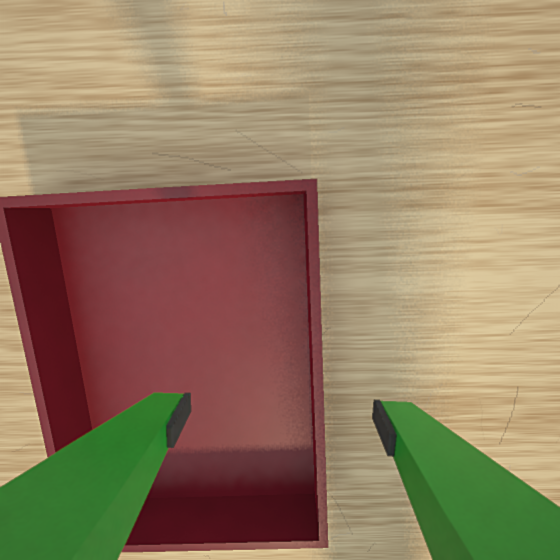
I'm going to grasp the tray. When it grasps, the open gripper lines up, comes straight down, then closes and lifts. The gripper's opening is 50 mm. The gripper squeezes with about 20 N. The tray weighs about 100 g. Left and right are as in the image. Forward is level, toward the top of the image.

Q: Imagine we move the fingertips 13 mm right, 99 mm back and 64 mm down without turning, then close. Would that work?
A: No
